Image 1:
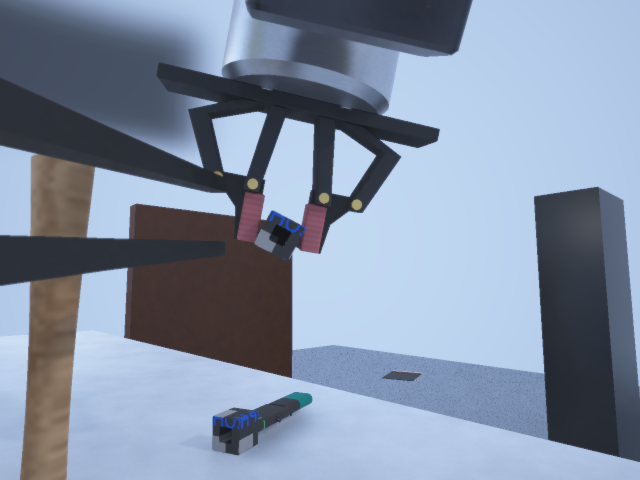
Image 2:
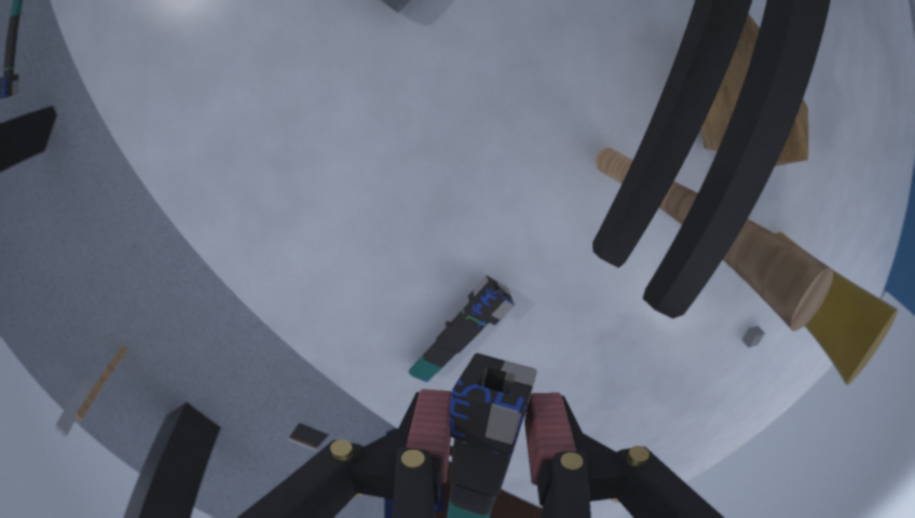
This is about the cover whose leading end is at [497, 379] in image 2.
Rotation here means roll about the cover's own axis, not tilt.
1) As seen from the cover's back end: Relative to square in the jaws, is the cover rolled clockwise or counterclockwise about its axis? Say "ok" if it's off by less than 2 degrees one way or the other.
Counterclockwise
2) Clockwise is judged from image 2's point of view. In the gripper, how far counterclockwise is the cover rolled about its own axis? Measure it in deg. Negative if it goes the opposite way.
-18
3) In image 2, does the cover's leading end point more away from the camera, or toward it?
Toward
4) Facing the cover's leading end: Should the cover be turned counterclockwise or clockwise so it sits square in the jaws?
Counterclockwise
